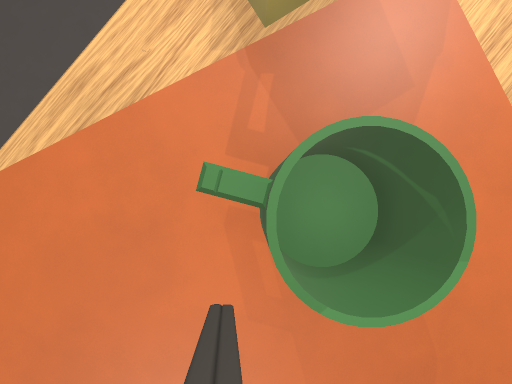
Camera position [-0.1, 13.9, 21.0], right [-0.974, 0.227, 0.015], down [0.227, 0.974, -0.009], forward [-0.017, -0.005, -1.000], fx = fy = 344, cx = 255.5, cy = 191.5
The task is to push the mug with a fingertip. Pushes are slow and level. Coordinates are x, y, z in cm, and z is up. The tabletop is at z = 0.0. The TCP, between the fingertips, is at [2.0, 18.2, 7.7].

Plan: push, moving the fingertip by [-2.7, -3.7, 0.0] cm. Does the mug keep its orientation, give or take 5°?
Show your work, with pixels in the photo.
The push goes from [222, 315] to [269, 204].
In the photo, it goes mostly up.
The center of mass is at [324, 210]. Projected to the push's height, it's at [345, 215].
The push's line passes left of the center of mass.
Pushing up, left of the center of mass, turns it clockwise.
Answer: No.

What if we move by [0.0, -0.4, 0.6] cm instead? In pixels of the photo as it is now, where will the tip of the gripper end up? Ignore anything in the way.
[218, 311]

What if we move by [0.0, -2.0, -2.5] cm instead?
[217, 254]
